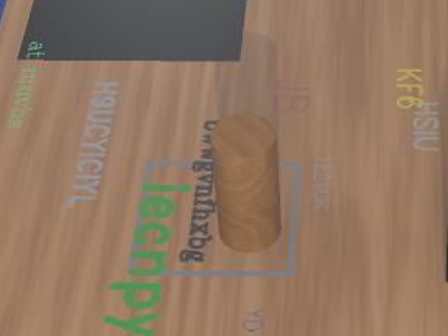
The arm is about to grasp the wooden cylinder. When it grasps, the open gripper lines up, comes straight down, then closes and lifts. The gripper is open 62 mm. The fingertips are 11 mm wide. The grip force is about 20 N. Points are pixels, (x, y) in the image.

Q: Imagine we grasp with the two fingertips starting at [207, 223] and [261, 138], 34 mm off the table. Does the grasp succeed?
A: Yes
